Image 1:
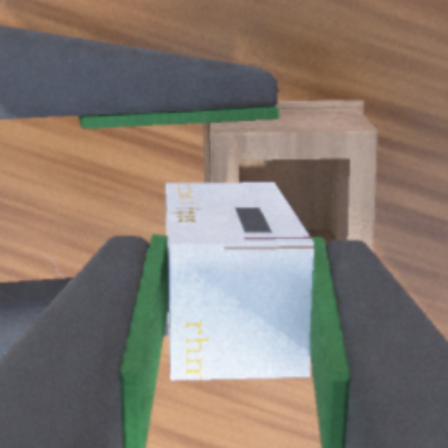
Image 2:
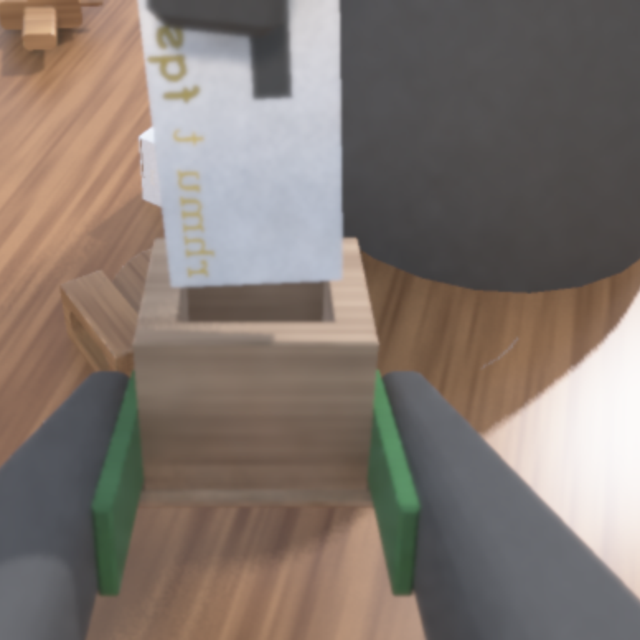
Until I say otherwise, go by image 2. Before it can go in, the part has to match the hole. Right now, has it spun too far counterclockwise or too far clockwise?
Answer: clockwise

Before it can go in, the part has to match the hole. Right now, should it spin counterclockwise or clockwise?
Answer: counterclockwise

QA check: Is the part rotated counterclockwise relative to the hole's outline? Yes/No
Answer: No

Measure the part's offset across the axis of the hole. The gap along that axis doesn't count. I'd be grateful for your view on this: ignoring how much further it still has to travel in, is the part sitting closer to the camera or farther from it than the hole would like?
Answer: closer

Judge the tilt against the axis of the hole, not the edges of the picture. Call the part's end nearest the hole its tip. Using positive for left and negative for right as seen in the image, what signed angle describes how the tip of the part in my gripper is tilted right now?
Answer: -3°

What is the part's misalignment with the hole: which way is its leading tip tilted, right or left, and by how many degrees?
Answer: Right, 3 degrees

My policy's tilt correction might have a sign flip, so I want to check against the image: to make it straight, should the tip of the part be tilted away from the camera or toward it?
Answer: The tip should be tilted away from the camera.
